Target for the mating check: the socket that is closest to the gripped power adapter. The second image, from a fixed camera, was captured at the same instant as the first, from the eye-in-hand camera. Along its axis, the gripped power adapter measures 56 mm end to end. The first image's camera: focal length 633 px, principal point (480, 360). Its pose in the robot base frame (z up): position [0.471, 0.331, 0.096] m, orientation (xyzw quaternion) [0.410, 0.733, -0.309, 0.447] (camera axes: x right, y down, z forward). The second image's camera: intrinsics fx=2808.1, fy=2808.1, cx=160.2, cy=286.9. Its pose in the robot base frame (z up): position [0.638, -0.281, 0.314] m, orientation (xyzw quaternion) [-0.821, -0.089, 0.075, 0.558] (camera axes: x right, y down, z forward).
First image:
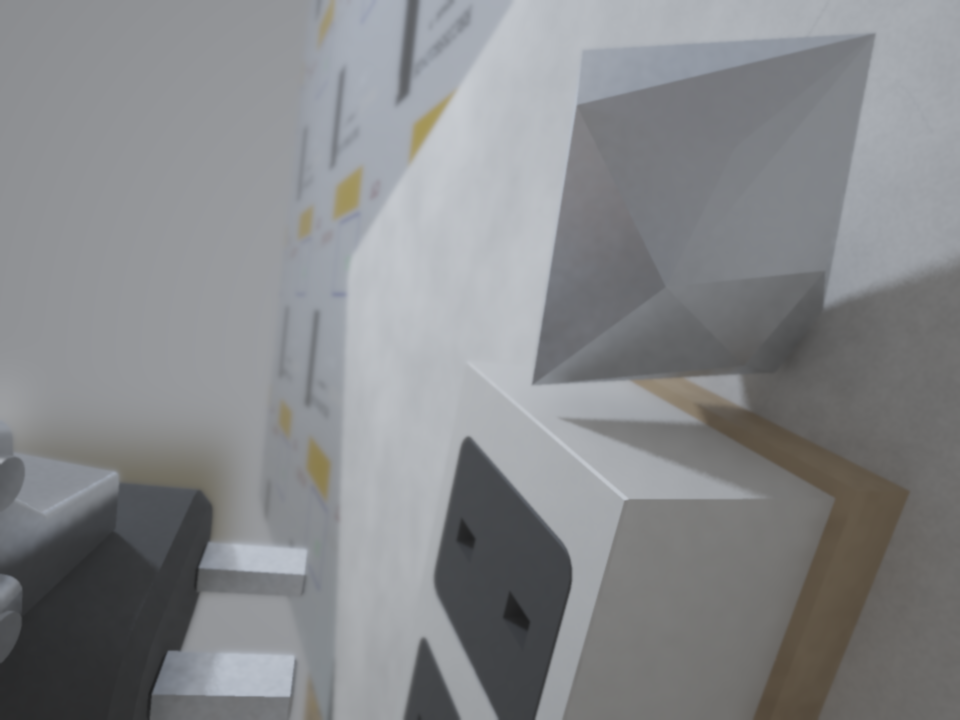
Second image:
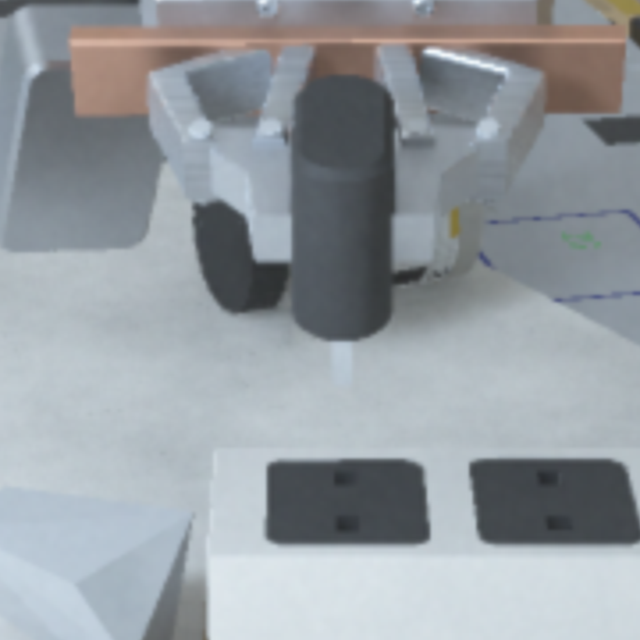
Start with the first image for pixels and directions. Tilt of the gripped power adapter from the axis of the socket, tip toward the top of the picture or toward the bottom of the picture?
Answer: down

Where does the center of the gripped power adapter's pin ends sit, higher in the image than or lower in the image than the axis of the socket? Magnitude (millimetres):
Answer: lower, 4.8 mm

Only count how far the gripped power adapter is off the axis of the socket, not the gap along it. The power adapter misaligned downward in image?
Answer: Yes

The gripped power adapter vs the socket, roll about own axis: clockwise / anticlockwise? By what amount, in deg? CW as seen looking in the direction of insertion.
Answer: clockwise, 2 degrees

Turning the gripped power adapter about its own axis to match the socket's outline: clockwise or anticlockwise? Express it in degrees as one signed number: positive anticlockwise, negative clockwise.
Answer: 2

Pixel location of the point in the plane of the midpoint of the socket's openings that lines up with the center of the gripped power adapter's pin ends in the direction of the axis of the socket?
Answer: (510, 606)

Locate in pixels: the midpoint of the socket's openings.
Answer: (488, 576)

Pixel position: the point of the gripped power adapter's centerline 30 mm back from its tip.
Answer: (51, 612)

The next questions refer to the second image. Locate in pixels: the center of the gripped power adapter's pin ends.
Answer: (343, 350)

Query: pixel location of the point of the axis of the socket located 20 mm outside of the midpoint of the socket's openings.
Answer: (346, 416)

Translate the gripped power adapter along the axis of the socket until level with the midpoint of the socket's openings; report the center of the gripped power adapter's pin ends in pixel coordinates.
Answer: (343, 483)

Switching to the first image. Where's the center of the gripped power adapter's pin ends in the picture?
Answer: (301, 623)

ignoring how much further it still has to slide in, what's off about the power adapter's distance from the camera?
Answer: it's too close

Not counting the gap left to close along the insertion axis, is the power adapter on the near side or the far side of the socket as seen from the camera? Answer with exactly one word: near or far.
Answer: near

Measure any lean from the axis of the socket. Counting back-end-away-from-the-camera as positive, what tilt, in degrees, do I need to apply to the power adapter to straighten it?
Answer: -8 degrees

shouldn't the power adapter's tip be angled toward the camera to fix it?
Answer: no

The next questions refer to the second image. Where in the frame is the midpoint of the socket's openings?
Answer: (346, 500)

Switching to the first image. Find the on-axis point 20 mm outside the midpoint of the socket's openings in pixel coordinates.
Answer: (371, 583)

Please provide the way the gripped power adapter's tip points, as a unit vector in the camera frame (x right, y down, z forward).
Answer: [0.96, 0.14, 0.24]

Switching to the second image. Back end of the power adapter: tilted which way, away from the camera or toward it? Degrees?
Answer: Toward the camera, 11°

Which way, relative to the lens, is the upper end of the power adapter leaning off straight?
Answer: Toward the lens
